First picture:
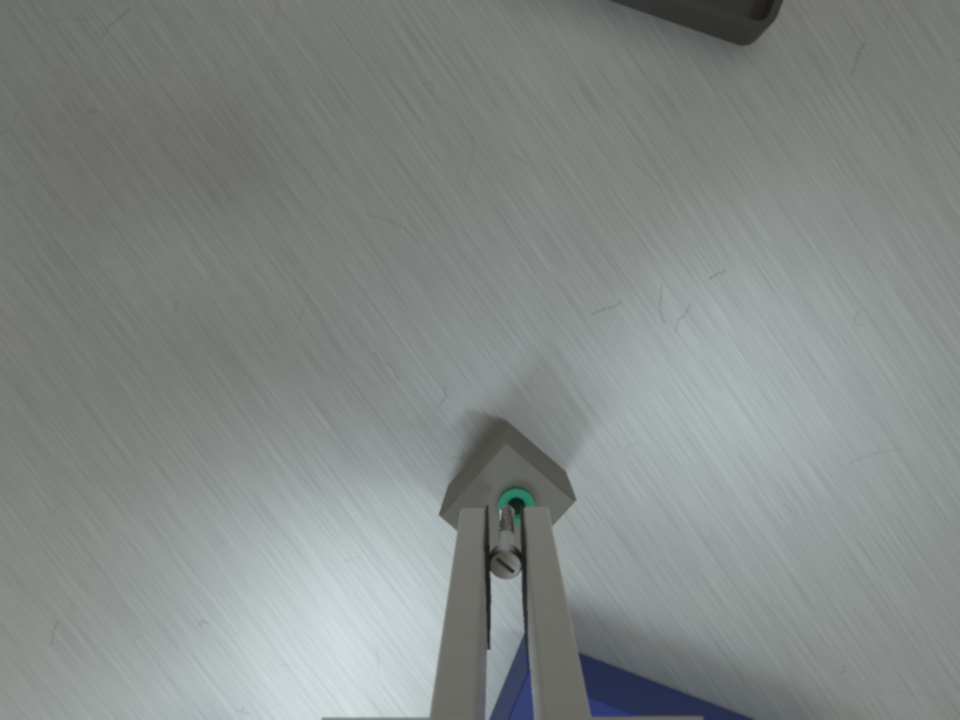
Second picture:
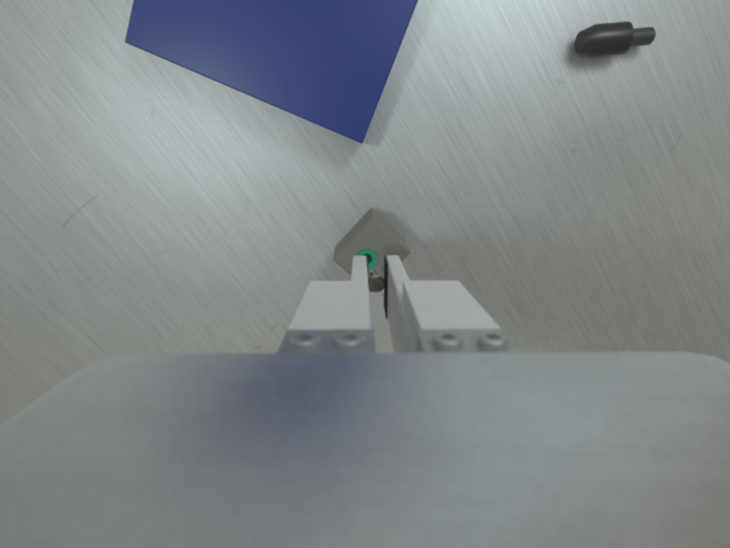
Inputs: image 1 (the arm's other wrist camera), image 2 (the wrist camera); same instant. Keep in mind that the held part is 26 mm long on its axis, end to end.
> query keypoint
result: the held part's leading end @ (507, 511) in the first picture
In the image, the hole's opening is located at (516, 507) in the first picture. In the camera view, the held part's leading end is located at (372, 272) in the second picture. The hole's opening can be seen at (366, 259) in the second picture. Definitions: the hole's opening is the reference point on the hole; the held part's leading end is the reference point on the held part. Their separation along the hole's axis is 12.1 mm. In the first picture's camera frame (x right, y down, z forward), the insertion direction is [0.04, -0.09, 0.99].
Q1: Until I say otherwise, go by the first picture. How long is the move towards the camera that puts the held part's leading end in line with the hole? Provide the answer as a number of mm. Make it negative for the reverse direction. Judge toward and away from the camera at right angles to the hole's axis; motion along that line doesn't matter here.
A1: -3
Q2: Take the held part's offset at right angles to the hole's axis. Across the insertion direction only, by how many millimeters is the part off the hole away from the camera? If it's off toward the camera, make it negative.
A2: -3 mm
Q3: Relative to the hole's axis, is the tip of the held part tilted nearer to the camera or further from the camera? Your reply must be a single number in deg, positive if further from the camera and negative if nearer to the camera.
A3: -6
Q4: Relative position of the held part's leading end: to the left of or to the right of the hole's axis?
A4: Left
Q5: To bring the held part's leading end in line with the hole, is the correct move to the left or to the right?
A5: Right
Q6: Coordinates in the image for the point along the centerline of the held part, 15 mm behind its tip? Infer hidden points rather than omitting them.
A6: (506, 540)
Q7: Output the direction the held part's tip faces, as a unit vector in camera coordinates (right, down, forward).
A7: [0.06, -0.21, 0.98]
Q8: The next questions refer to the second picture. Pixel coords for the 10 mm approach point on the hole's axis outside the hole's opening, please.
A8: (367, 265)
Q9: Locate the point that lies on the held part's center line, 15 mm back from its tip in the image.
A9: (374, 279)
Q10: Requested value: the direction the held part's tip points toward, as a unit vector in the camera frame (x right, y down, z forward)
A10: [-0.04, -0.20, 0.98]
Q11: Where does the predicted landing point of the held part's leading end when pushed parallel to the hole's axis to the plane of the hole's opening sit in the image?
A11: (371, 265)
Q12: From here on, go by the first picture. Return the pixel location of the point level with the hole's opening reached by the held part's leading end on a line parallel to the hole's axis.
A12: (507, 496)
